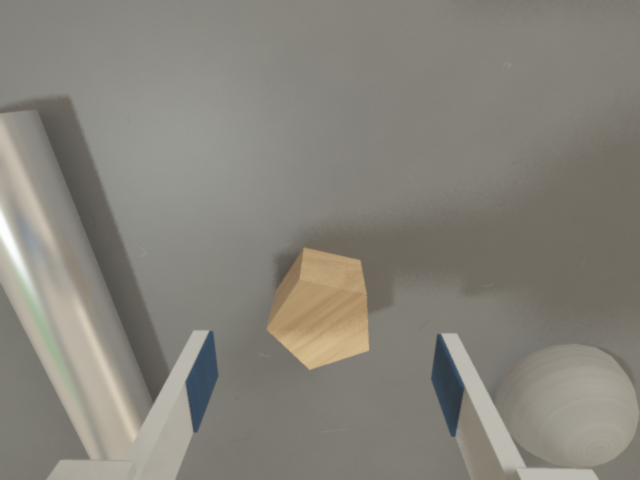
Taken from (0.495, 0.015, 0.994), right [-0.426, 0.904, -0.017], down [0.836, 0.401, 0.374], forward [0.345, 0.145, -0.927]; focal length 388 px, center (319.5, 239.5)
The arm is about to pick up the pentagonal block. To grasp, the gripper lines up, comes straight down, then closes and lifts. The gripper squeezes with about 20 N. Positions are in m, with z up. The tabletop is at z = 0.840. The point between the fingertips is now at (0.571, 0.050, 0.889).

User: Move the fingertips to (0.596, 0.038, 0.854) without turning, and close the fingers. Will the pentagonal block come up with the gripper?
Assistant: No.

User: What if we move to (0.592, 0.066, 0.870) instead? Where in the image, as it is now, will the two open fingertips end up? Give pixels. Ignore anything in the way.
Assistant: (247, 376) and (427, 379)

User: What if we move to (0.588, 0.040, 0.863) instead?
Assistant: (194, 333) and (371, 335)
